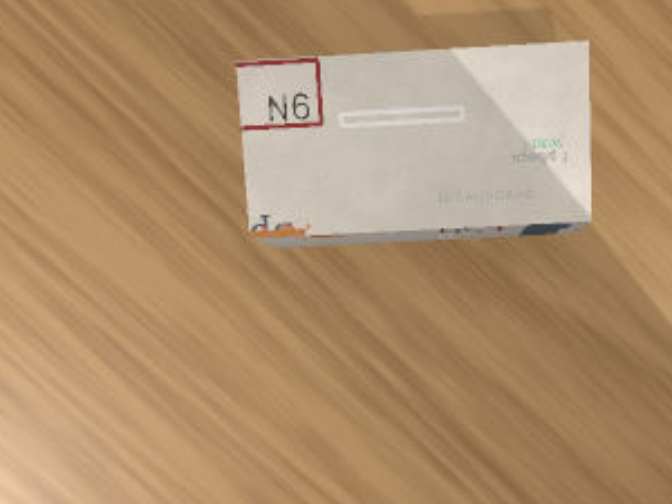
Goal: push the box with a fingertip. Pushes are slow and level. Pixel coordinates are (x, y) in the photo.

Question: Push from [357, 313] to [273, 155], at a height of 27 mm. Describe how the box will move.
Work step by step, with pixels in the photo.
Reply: In the photo, it goes mostly up.
The center of mass is at [418, 154].
The push's line passes left of the center of mass.
Pushing up, left of the center of mass, turns it clockwise.
Answer: It slides, and turns clockwise by about 30° (seen from above).
